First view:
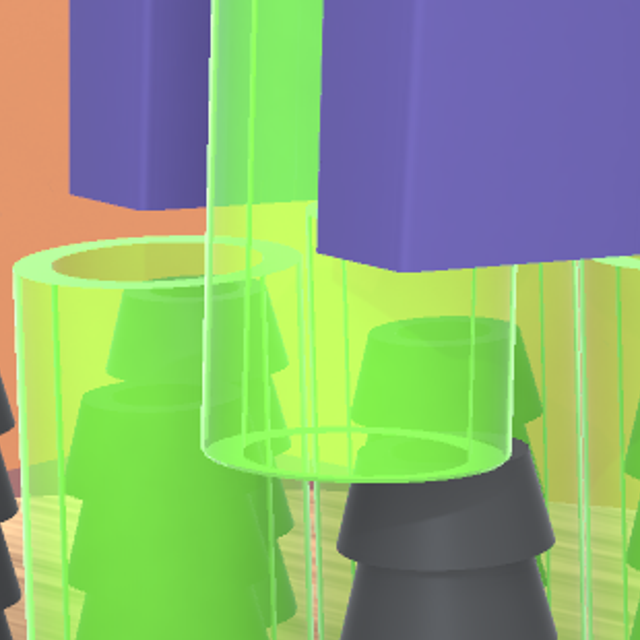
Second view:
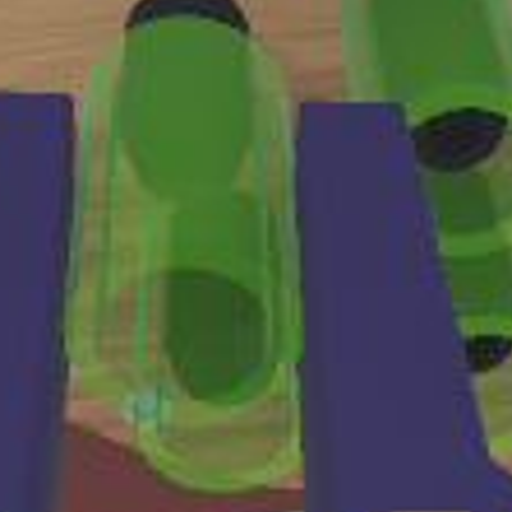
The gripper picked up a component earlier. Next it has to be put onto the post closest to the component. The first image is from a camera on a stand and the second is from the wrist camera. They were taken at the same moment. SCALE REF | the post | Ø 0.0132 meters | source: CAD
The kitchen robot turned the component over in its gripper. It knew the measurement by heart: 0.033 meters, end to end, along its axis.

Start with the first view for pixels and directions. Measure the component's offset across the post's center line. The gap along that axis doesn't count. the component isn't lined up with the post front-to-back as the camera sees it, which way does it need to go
back, away from the camera
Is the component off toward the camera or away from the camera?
toward the camera
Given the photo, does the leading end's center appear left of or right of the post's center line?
Left
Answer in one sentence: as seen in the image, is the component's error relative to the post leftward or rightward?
Its error is leftward.
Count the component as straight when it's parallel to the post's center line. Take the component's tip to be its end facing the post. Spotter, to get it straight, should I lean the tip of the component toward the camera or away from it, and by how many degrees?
Away from the camera, 2°
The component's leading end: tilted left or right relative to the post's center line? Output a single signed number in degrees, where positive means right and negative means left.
-3
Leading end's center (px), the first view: [356, 454]
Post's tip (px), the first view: [443, 450]
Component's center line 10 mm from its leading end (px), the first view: [360, 286]
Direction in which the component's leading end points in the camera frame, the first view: [-0.03, 1.00, 0.07]
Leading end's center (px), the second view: [187, 102]
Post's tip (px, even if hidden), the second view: [186, 157]
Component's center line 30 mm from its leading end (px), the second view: [184, 315]
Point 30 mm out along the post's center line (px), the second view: [183, 353]
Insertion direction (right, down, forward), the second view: [-0.12, -0.58, 0.80]
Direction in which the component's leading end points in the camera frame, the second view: [-0.11, -0.64, 0.76]
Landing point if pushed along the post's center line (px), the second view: [187, 98]
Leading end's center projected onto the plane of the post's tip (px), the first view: [356, 466]
